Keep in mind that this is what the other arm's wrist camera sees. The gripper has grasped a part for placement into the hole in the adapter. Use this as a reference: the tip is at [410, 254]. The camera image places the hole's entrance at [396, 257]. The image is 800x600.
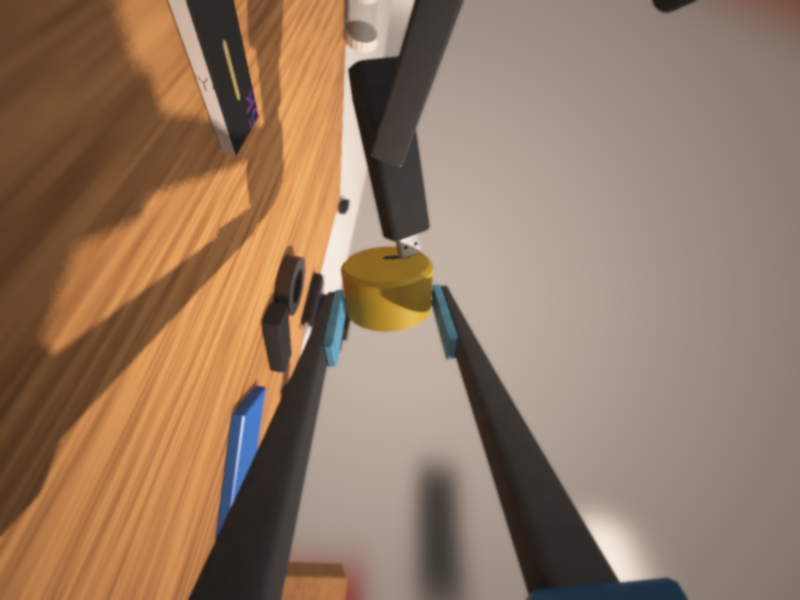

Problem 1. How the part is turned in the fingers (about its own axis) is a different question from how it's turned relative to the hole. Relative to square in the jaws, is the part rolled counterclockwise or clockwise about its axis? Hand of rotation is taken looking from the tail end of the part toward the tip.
Counterclockwise

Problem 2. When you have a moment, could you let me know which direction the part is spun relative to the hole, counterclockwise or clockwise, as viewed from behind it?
Counterclockwise

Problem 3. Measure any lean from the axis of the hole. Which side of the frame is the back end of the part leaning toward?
Left

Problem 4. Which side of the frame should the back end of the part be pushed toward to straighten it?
Right

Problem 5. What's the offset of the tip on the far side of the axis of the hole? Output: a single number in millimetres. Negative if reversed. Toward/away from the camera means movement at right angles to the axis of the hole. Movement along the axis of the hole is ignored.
0

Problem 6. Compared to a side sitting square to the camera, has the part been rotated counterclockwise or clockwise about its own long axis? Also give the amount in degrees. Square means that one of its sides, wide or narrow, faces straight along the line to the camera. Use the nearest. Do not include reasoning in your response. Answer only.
28° counterclockwise

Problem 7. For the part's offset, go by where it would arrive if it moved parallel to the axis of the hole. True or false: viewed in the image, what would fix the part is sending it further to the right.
False

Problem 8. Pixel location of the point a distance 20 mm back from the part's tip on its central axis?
[398, 188]

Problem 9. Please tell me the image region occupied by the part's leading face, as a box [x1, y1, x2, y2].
[398, 250, 421, 259]

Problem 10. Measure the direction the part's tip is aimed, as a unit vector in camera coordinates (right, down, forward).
[0.19, 0.85, 0.48]

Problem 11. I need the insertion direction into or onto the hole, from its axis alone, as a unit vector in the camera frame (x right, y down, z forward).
[0.03, 0.85, 0.53]

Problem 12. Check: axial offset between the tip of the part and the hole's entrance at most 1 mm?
Yes

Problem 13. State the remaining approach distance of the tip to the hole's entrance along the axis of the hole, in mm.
1 mm

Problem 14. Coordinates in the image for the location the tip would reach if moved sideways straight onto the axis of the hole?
[396, 255]

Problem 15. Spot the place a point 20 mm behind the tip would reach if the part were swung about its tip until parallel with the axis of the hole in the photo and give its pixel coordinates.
[410, 187]

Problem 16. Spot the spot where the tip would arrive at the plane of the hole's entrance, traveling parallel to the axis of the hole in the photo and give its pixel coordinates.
[410, 256]

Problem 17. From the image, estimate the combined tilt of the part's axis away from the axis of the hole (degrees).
10
